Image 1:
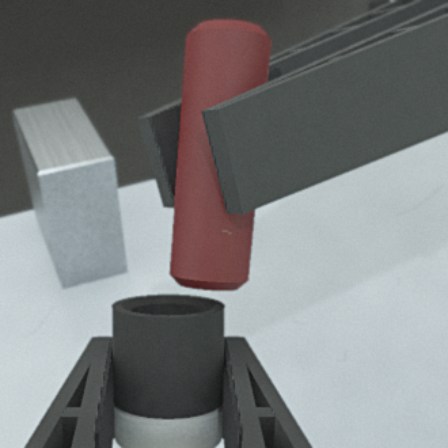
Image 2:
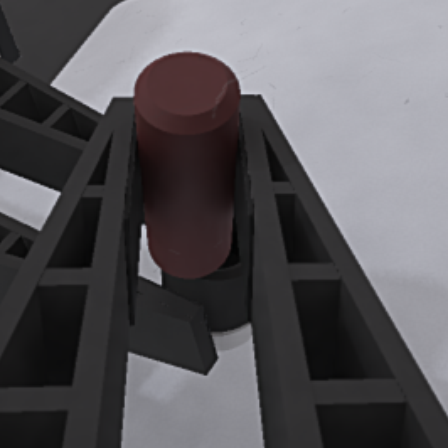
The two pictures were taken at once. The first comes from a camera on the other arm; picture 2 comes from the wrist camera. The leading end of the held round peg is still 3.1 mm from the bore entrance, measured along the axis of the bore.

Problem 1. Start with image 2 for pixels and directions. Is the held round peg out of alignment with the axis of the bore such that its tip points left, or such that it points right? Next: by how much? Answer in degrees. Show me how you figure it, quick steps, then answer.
Tip at (189, 245)
30 mm back along its center line: (187, 129)
If it were straight, that would be at (186, 112)
The difference has a component of 1.6 px right
At about 7.85 px/mm, that's 1.6 / 7.85 = 0.2 mm
Its back end leans asin(0.2 / 30) = 0° that way
Final answer: 0 deg
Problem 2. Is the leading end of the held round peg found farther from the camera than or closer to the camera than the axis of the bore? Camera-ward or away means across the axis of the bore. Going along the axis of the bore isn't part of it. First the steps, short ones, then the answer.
Image 2: tip at (189, 245), bore at (215, 230)
Image 1: tip at (208, 286), bore at (168, 304)
Let g be the gap along the axis, d the offset away from image 2's camera, and s the offset to the right in image 2
s ≈ -4.2 mm
In image 2 it looks -2.3 mm out along the axis: 0.57 g + 0.82 d + 0.02 s = -2.3
In image 1 it looks 2.9 mm out along the axis: 0.98 g - 0.11 d + 0.17 s = 2.9
Solving: g = 3.1 mm, d = -4.9 mm
Final answer: closer
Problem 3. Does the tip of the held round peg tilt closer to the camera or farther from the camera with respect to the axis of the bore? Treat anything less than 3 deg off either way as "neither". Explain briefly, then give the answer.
Tip at (189, 245)
30 mm back along its center line: (187, 129)
If it were straight, that would be at (186, 112)
The difference has a component of 15.9 px closer to the camera
At about 5.82 px/mm, that's 15.9 / 5.82 = 2.7 mm
Its back end leans asin(2.7 / 30) = 5° that way, so its tip points farther from the camera
Final answer: farther
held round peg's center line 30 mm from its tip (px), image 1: (224, 91)
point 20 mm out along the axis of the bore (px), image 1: (168, 179)
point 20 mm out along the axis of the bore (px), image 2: (217, 149)
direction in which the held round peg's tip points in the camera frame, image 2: [-0.01, 0.64, 0.77]
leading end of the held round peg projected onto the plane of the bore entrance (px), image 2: (189, 256)
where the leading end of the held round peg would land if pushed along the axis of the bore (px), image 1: (207, 305)
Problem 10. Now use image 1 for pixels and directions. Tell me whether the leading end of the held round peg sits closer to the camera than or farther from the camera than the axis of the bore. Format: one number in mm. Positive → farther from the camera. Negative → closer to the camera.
-0.6
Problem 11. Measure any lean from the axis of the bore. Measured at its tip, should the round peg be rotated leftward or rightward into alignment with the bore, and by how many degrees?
Rightward, 4°
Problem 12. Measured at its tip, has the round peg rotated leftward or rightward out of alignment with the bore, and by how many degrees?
Leftward, 4°
